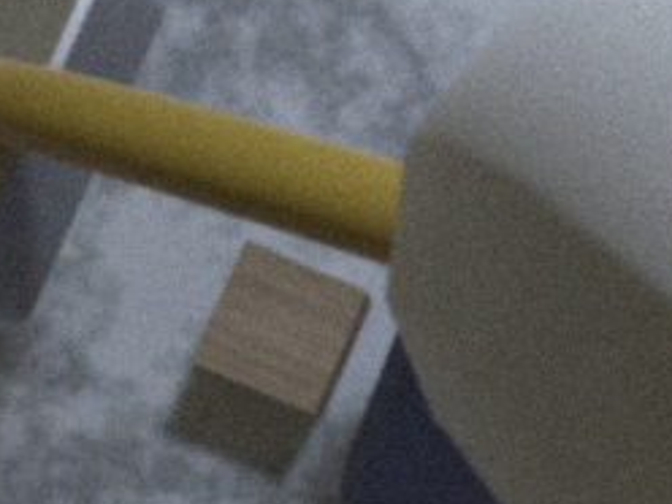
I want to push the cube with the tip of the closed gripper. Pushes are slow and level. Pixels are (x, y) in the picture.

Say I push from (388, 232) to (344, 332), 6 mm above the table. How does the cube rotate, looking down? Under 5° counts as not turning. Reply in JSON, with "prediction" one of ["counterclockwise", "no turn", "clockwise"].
{"prediction": "clockwise"}
